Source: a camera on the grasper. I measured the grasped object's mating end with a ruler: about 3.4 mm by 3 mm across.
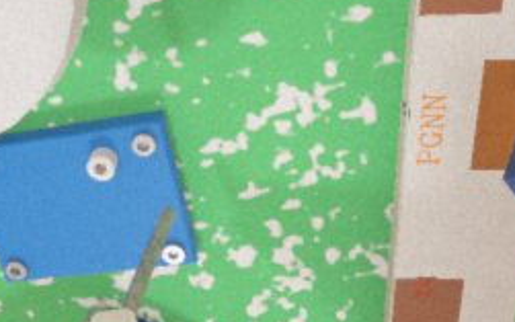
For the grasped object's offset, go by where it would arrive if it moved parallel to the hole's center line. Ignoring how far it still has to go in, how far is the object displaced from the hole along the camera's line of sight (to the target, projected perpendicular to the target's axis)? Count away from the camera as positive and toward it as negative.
-8.5 mm
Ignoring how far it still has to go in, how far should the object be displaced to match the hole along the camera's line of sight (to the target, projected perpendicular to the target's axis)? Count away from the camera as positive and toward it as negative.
+8.5 mm
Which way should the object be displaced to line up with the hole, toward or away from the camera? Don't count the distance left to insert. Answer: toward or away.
away
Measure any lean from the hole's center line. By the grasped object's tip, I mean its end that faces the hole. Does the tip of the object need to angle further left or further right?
Further left
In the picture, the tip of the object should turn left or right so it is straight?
left
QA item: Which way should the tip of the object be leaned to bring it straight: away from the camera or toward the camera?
The tip should be leaned 8° away from the camera.
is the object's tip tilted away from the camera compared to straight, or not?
no
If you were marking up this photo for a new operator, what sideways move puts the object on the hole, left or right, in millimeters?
Left, 18.7 mm
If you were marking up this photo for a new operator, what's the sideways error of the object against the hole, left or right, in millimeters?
Right, 18.7 mm
